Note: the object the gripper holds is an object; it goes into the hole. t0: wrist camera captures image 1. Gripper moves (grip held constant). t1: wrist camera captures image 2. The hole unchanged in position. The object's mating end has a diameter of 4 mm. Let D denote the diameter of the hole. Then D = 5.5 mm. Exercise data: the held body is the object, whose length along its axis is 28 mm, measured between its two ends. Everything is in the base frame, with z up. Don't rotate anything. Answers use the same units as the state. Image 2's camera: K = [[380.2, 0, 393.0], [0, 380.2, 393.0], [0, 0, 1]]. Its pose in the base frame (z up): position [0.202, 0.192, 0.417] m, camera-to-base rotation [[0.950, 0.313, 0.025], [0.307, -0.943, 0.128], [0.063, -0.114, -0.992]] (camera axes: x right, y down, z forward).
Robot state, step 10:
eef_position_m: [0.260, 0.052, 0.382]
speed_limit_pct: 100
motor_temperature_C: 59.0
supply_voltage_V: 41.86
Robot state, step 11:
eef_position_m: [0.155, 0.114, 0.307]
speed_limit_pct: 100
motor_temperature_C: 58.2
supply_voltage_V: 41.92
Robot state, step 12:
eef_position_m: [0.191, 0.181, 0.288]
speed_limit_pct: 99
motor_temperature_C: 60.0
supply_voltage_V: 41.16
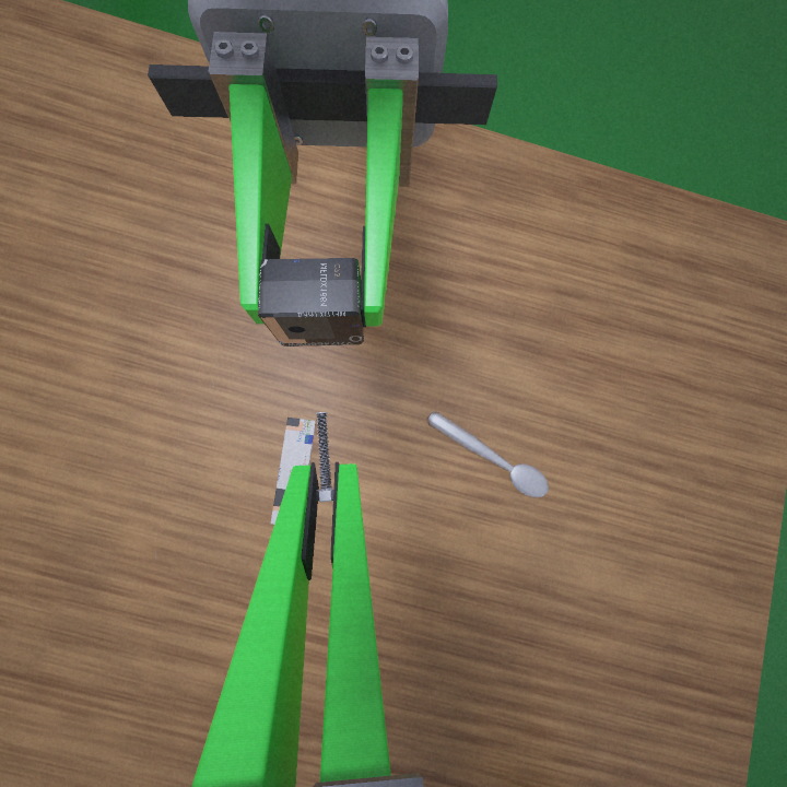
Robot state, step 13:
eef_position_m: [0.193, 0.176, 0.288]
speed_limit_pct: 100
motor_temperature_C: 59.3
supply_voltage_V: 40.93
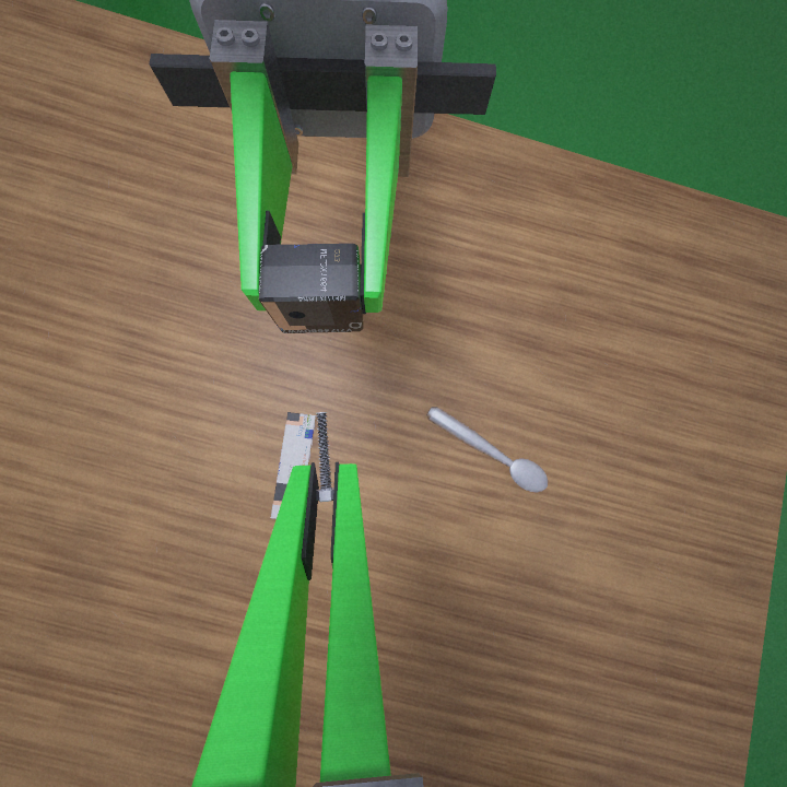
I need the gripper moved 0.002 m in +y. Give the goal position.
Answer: [0.193, 0.178, 0.288]

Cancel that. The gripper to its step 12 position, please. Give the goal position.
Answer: [0.191, 0.181, 0.288]
